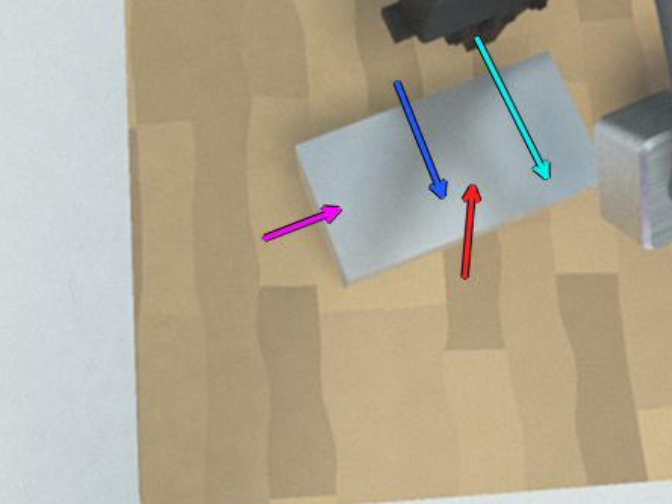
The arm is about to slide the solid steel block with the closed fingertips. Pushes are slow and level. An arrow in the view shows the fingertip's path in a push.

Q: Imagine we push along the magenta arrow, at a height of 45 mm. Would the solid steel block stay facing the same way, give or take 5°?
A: Yes
